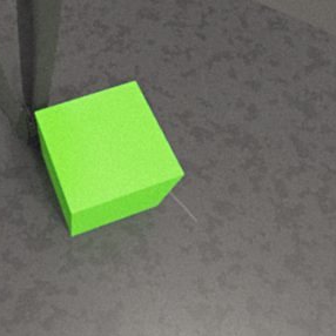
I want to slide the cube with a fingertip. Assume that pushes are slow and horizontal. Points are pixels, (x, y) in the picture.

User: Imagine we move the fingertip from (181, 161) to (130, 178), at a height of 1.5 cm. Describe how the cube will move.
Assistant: It slides, and turns clockwise by about 10° (seen from above).
